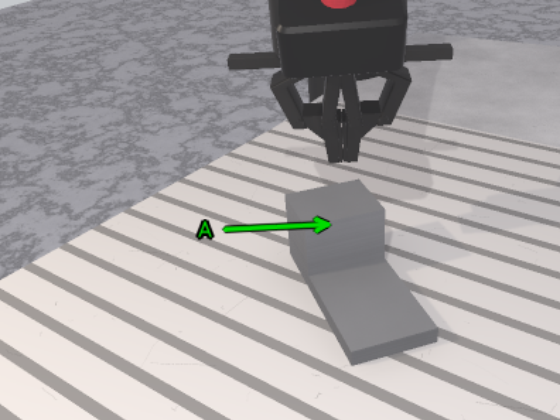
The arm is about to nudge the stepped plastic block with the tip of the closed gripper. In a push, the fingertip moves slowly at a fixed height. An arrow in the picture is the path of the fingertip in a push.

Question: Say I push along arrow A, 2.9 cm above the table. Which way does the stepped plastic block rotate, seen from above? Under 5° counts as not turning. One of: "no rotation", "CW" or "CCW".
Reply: CW
